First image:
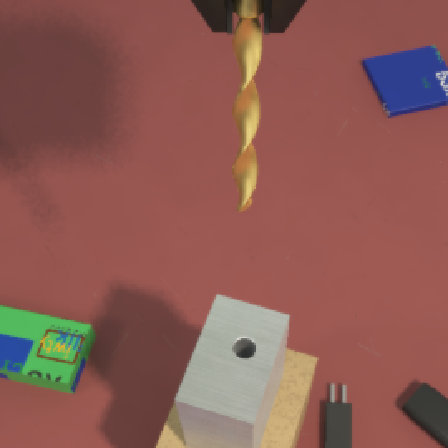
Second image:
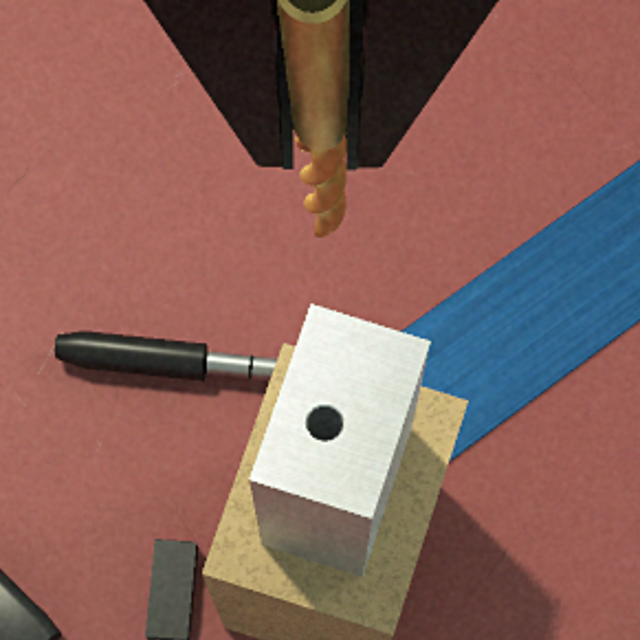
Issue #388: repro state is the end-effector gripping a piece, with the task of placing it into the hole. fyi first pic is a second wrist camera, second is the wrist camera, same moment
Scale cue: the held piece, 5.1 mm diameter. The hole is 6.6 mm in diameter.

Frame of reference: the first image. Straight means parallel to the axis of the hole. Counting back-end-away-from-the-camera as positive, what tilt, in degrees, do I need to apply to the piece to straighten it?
-17 degrees
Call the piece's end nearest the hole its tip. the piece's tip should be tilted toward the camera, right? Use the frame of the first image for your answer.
no
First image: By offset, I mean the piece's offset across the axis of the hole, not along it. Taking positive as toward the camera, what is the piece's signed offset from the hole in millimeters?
+0.7 mm
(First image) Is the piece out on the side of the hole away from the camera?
No
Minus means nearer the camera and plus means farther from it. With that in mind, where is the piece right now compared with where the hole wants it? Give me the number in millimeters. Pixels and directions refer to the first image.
-0.7 mm
